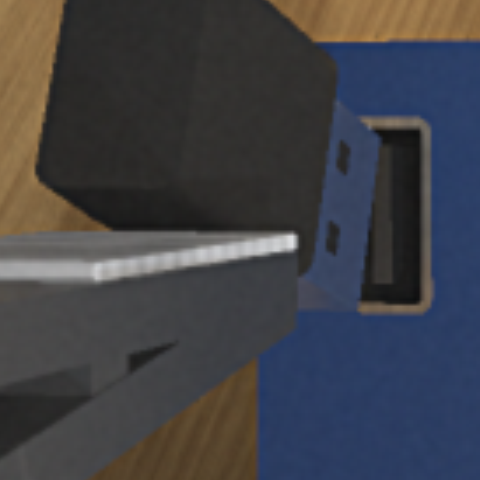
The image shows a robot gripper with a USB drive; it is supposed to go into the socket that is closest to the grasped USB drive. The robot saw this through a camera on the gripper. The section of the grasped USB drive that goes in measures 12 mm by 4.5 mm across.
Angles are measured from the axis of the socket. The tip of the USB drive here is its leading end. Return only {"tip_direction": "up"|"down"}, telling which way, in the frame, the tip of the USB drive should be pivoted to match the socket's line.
{"tip_direction": "up"}

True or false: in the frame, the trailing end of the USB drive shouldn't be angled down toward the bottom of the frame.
False

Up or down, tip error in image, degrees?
Down 19°
